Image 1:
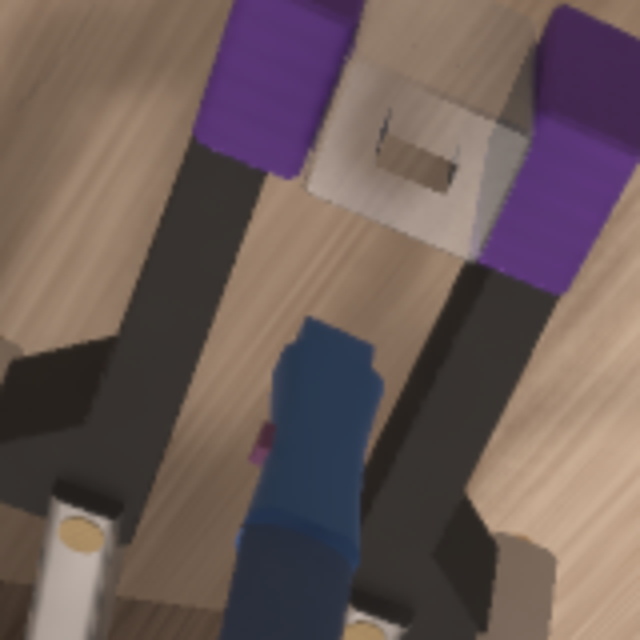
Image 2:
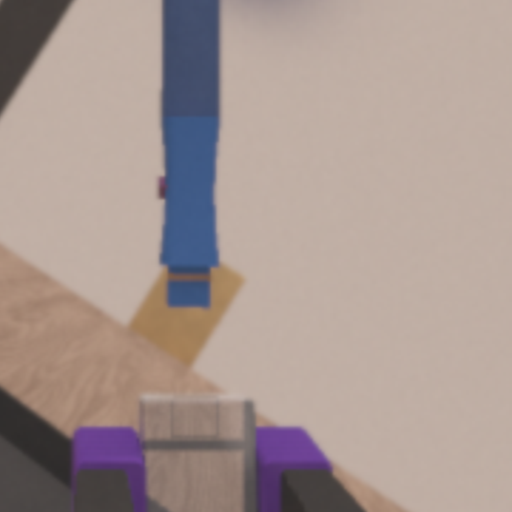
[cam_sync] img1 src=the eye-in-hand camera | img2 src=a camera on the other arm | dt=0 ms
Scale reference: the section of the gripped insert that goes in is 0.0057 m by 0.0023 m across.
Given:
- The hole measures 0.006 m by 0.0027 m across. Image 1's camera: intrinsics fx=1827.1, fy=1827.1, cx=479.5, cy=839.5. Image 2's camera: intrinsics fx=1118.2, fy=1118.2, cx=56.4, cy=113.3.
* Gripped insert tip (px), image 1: (335, 341)
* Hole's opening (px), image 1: (416, 164)
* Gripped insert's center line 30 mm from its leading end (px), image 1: (288, 600)
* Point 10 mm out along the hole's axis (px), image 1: (407, 221)
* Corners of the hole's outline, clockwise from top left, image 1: (385, 132), (459, 164), (445, 195), (373, 164)
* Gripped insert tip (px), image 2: (188, 306)
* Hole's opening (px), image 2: (194, 397)
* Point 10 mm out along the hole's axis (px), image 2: (193, 323)
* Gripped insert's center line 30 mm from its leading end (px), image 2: (190, 81)
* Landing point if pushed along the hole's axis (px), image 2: (190, 403)
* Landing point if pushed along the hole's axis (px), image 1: (350, 266)

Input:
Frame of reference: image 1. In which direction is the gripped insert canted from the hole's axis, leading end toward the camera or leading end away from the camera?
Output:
Toward

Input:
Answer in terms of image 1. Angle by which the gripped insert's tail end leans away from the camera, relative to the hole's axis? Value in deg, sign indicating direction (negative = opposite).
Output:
4

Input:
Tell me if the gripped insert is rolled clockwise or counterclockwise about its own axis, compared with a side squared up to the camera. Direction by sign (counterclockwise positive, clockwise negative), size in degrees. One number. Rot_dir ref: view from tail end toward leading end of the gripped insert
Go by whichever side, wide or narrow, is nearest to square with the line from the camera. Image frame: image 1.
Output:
-15

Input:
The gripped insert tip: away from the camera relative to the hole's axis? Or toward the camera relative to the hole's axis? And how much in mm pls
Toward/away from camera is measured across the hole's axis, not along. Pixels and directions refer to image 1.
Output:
Away, 9.3 mm

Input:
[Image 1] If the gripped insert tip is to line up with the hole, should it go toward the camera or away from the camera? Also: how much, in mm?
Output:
Toward, 9.3 mm
